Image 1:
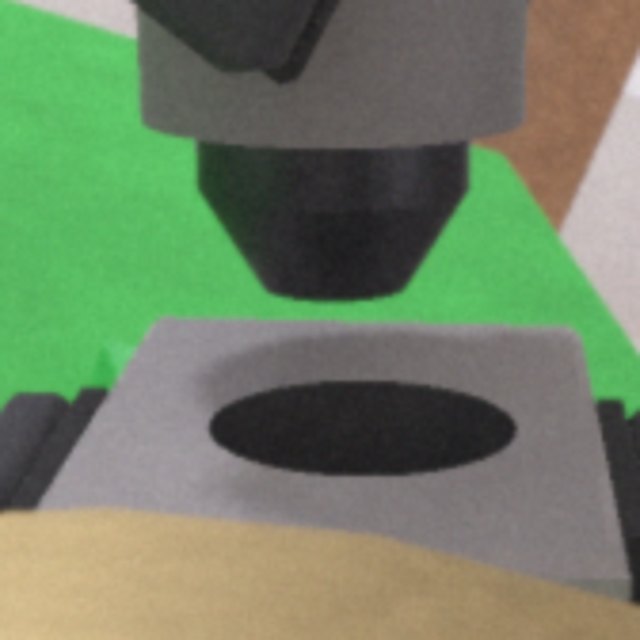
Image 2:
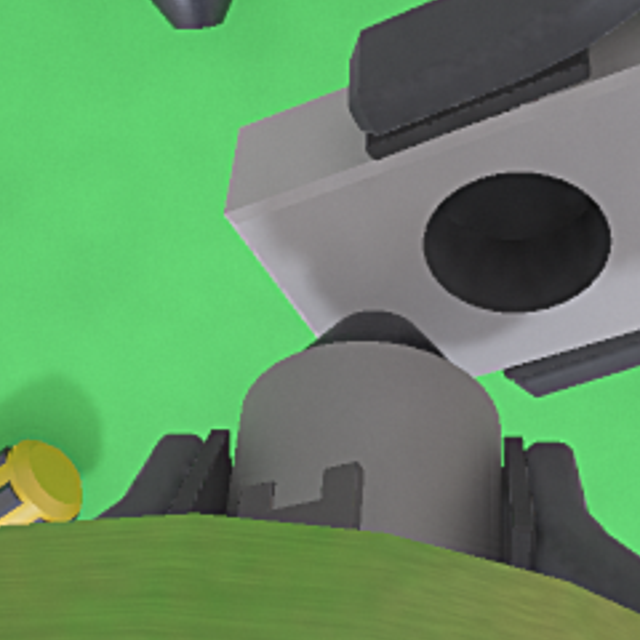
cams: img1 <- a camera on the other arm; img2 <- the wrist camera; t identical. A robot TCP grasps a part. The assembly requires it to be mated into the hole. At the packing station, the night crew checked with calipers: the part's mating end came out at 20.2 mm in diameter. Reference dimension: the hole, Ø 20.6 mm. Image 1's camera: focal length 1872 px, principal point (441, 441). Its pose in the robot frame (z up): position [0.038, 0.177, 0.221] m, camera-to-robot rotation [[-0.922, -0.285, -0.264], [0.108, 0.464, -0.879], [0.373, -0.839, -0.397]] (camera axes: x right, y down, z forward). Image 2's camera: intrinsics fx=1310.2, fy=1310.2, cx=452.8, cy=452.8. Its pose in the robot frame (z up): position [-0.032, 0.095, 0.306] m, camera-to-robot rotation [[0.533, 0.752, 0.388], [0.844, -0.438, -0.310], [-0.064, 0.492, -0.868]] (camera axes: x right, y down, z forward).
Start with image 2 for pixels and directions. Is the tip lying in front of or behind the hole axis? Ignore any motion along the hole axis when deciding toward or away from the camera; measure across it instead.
behind
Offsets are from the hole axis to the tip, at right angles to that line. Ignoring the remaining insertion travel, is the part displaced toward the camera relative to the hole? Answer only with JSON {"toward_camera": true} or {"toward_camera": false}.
{"toward_camera": false}
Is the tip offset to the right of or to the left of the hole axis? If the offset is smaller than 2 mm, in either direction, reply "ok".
left
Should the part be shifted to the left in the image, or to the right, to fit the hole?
It should be shifted to the right.
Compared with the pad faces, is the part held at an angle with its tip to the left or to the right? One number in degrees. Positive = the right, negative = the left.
0
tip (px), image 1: (335, 285)
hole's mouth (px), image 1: (363, 424)
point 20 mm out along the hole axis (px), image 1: (364, 123)
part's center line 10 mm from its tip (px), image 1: (333, 152)
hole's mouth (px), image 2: (516, 246)
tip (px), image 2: (377, 344)
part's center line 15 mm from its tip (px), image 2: (369, 448)
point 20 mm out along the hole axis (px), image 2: (520, 383)
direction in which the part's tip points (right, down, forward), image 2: [0.02, -0.79, 0.62]
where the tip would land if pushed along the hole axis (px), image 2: (379, 313)
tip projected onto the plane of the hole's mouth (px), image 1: (335, 348)
